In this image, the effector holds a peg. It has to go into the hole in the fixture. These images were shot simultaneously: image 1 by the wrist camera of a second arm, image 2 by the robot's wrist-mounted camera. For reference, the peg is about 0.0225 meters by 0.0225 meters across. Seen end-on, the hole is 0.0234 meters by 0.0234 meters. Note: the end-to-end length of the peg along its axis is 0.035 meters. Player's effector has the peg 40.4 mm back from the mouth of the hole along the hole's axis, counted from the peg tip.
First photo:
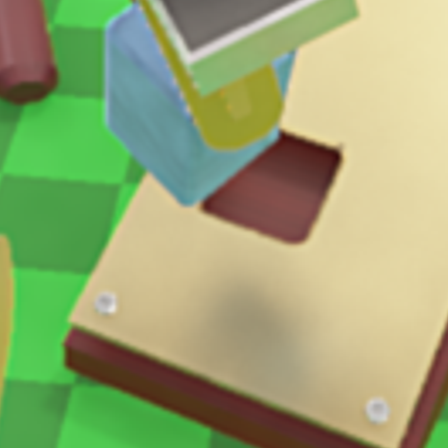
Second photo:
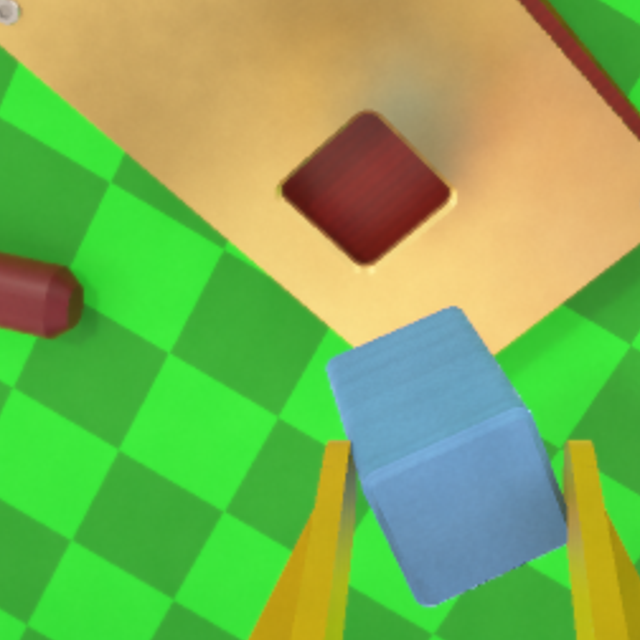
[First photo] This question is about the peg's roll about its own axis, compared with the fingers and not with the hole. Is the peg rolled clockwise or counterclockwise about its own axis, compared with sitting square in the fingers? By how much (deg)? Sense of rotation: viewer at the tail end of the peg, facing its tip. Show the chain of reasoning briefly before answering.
Across its tip, its midline runs from (153, 90) to (230, 170)
Square in the fingers, that would run from (170, 81) to (213, 180)
So it's rolled about 20° counterclockwise
Final answer: counterclockwise, 20°
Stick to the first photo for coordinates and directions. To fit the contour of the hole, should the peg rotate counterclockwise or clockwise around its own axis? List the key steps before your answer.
Across its tip, its midline runs from (153, 90) to (230, 170)
Matched to the hole, that would run from (139, 106) to (244, 153)
So it's rolled about 23° clockwise
Final answer: counterclockwise
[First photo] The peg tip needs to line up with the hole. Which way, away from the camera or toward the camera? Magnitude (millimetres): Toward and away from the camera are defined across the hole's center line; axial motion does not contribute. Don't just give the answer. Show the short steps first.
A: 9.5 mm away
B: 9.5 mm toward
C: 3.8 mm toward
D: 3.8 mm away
The first photo: tip at (191, 130), hole at (271, 177)
The second photo: tip at (416, 388), hole at (366, 195)
Let g be the gap along the axis, d the offset away from the first photo's camera, and s the offset to the right in the first photo
s ≈ -12.4 mm
In the first photo it looks 10.8 mm out along the axis: 0.49 g + 0.87 d + 0.04 s = 10.8
In the second photo it looks 7.1 mm across the axis (right is positive): -0.98 d + 0.18 s = 7.1
Solving: g = 40.0 mm, d = -9.5 mm
Final answer: A
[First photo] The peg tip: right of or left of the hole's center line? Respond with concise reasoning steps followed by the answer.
Tip at (191, 130), hole at (271, 177)
Gap along the axis ≈ 40.4 mm
Pushed straight in, it lands at (221, 233)
Its miss has a component of 62.1 px left
Scale that way ≈ 4.99 px/mm
Offset = 62.1 / 4.99 = 12.4 mm
Final answer: left
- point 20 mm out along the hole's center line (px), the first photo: (261, 127)
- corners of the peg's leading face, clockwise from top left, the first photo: (109, 124), (195, 57), (273, 135), (186, 206)
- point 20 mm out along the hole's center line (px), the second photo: (367, 247)
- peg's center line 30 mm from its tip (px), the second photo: (464, 492)
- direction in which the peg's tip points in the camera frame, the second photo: [-0.25, -0.35, 0.91]
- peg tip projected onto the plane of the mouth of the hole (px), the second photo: (406, 263)
